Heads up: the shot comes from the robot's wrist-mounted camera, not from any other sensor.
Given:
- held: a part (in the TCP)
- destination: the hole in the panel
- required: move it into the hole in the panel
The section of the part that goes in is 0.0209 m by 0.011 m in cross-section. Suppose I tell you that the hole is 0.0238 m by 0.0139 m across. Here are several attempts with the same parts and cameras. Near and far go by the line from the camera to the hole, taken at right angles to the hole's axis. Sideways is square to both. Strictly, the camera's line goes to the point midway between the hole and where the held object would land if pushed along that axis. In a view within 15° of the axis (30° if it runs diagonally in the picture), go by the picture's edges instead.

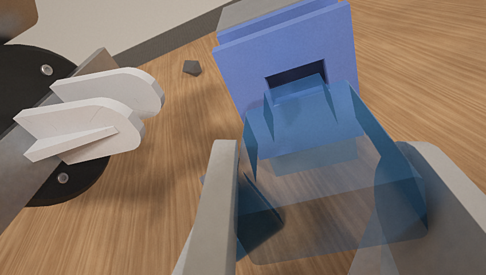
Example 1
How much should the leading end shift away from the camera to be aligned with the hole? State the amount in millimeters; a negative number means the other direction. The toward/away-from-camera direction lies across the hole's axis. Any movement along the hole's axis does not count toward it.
1.8
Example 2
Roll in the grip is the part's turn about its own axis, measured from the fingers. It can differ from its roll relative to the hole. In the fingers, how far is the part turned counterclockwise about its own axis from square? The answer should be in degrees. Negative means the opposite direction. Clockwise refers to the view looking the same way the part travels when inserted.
21.2
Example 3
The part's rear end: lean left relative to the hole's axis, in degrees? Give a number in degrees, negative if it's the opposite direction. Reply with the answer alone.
0.1
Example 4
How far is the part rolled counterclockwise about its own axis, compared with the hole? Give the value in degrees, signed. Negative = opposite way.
1.9
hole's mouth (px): (297, 84)
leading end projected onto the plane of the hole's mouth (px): (291, 81)
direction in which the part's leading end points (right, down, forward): [0.08, -0.52, 0.85]

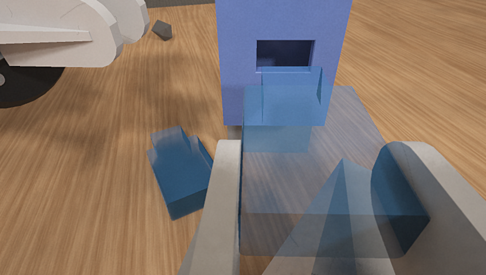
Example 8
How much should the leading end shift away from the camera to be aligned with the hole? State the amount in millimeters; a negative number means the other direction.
0.0
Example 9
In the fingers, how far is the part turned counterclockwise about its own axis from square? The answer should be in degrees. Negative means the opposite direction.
0.0
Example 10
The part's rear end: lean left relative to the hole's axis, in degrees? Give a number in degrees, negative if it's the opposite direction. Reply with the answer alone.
0.0
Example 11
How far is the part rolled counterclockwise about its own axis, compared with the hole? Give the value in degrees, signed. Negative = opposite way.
0.0
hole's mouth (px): (284, 57)
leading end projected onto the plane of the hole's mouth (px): (284, 57)
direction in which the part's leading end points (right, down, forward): [0.02, -0.63, 0.77]

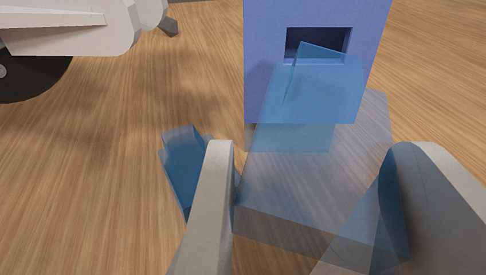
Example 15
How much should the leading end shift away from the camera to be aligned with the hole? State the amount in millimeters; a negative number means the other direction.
-0.3
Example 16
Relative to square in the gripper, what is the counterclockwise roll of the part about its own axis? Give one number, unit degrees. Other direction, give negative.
-10.1
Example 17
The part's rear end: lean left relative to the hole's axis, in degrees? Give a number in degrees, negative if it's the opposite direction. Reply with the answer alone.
16.3
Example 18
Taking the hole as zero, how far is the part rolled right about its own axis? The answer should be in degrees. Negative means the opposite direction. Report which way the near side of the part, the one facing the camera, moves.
11.2
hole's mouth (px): (316, 46)
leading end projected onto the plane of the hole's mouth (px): (316, 47)
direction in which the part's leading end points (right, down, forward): [0.24, -0.74, 0.63]

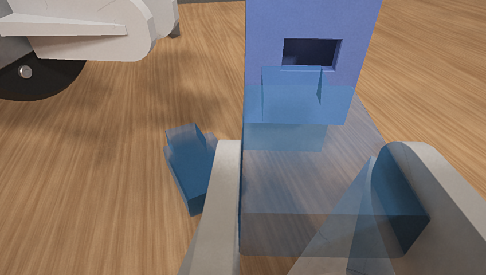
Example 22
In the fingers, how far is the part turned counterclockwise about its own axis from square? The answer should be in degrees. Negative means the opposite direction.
0.0
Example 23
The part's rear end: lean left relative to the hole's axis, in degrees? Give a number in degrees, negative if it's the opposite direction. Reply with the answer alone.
0.0
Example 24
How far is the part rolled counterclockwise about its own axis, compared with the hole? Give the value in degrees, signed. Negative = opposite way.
1.2
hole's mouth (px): (310, 55)
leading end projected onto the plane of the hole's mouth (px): (283, 55)
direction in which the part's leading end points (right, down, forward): [0.02, -0.63, 0.77]
